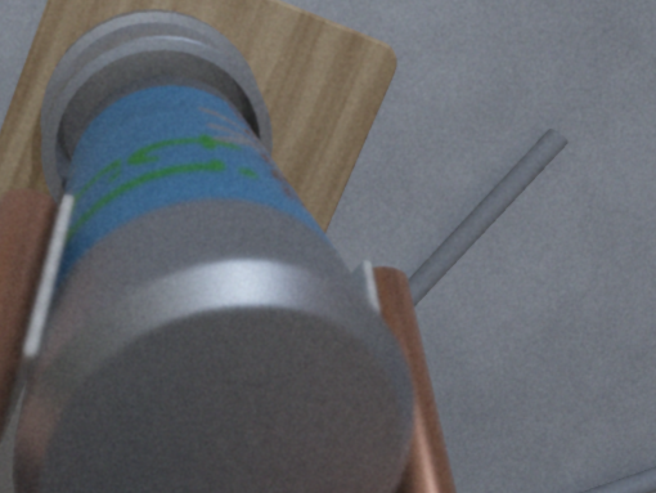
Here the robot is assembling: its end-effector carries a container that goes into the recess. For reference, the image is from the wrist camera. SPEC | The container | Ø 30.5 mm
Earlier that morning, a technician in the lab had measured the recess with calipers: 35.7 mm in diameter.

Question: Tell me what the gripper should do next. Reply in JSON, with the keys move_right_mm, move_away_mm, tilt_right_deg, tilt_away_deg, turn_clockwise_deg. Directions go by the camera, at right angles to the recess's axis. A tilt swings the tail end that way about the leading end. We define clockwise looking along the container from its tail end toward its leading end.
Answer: {"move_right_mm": -0.2, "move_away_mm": -1.2, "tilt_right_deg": 0, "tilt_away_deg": 0, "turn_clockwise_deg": 0}
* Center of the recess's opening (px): (160, 150)
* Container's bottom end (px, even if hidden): (164, 158)
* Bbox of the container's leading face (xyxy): [85, 84, 239, 229]
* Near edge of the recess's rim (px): (140, 52)
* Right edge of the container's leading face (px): (238, 141)
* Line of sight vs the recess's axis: 20°
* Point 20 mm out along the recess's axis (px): (170, 197)
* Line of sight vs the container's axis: 21°
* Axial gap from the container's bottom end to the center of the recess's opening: 1.2 mm
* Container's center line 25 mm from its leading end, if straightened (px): (178, 223)
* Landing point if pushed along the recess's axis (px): (163, 156)
